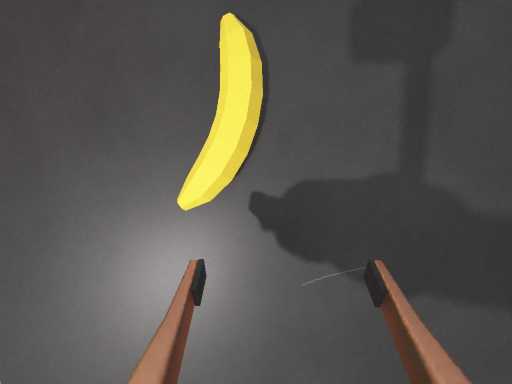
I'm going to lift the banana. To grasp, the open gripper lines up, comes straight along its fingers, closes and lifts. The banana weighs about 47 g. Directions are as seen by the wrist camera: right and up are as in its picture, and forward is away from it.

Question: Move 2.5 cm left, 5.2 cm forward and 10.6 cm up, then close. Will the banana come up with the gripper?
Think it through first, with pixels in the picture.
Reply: Open fingertips: [181, 83] and [293, 81]
Their height above the table: 0.7 cm
Way in: clear.
The fingers overlap it by 2.2 cm from their tips.
Width at the pads: 2.7 cm
Once gripped, the pads press on it head-on.
Weight: about 47 g
Center of mass: [228, 117]
The pads can hold that.
Answer: Yes.

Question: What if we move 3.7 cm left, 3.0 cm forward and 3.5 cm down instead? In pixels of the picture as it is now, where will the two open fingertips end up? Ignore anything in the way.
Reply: [151, 314] and [279, 315]
